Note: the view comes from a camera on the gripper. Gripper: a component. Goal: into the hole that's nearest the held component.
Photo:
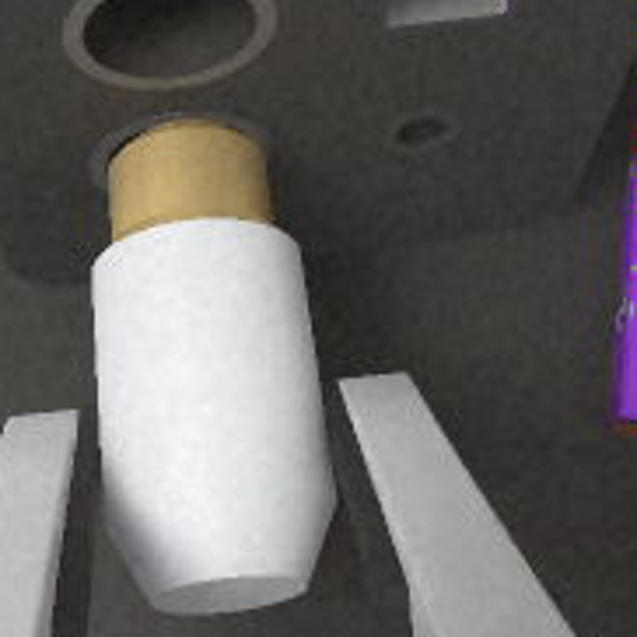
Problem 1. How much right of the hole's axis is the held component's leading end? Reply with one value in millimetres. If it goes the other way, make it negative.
0.6

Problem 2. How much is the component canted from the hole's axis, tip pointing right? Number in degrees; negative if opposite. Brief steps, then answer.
Tip at (184, 148)
30 mm back along its center line: (212, 422)
If it were straight, that would be at (219, 421)
The difference has a component of 6.9 px left
At about 10.59 px/mm, that's 6.9 / 10.59 = 0.7 mm
Its rear end leans asin(0.7 / 30) = 1° that way, so its tip points right
=> 1

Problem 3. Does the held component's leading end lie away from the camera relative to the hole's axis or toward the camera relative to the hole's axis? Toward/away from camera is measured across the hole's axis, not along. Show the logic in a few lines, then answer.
Tip at (184, 148), hole at (181, 160)
Gap along the axis ≈ 2.0 mm
Pushed straight in, it lands at (182, 132)
Its miss has a component of 27.5 px toward the camera
Scale that way ≈ 4.54 px/mm
Offset = 27.5 / 4.54 = 6.1 mm
=> Toward

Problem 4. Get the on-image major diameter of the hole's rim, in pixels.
150 px

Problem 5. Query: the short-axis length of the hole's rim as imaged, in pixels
74 px

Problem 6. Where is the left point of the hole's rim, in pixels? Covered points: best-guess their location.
(106, 170)

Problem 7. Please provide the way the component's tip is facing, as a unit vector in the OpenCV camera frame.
[-0.11, -0.81, 0.57]

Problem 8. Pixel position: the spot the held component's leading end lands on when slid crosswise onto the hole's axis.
(183, 175)

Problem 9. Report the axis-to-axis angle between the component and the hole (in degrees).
1°
